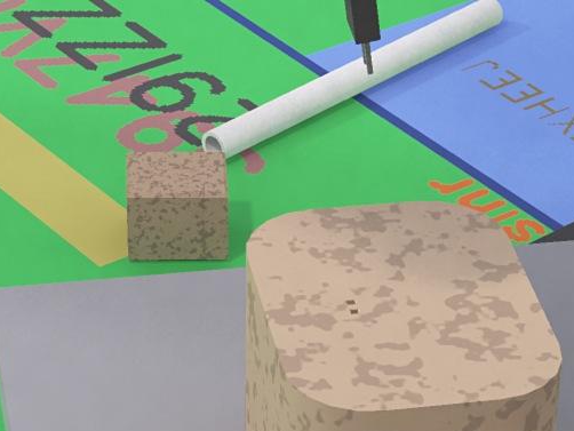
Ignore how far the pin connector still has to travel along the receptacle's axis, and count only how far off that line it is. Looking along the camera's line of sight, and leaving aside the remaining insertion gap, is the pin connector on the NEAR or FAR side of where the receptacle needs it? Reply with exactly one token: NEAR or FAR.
NEAR
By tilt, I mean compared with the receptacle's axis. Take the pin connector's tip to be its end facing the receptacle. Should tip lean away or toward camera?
toward
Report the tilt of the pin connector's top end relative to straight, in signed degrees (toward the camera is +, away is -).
+7°
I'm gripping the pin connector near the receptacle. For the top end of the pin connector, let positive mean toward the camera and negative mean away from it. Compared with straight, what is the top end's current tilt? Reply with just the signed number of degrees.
7
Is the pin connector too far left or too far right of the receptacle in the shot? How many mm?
Right, 0.9 mm
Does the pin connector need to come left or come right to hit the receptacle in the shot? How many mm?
Left, 0.9 mm
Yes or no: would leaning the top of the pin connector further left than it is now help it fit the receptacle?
no
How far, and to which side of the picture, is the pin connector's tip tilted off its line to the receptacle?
7° to the right
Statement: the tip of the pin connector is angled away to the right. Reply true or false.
true
